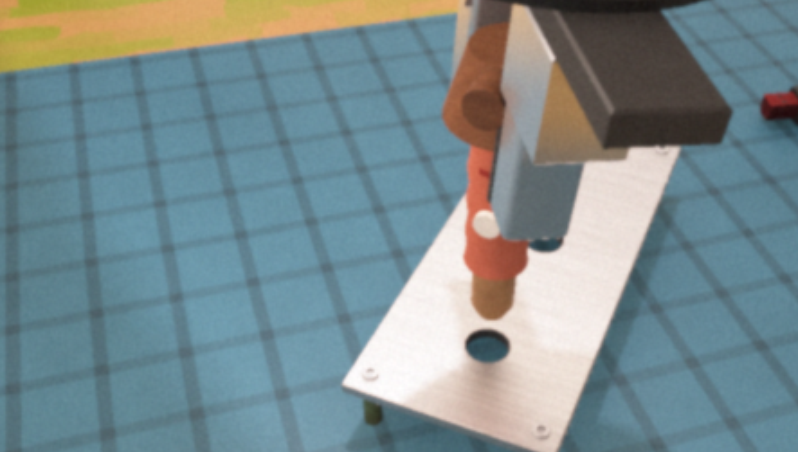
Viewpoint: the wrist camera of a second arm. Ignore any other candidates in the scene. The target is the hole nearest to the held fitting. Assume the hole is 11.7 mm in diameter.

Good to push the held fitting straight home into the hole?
Not yet. Move the held fitting 3.7 mm toward the camera. Then guide it straight in.
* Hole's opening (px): (487, 345)
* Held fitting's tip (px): (491, 310)
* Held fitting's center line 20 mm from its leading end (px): (496, 251)
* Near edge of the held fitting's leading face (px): (490, 320)
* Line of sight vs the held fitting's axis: 45°
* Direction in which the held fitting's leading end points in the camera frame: [-0.04, 0.66, 0.75]
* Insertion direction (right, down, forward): [-0.04, 0.66, 0.75]
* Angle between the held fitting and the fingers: 4°
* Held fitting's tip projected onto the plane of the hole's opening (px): (489, 335)
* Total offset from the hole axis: 3.7 mm
